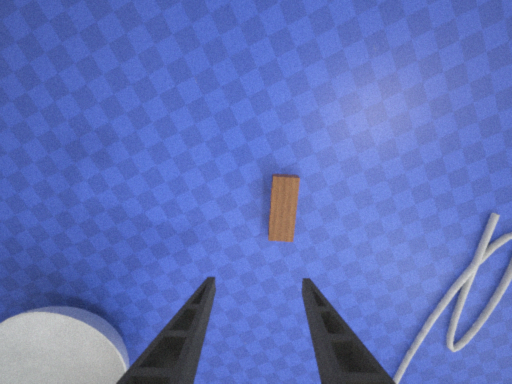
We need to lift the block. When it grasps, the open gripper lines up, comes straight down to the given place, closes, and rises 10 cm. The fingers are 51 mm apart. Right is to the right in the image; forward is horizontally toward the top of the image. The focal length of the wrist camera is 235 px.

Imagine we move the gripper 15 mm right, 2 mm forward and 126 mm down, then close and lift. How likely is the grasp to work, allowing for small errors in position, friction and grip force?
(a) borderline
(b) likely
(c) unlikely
a
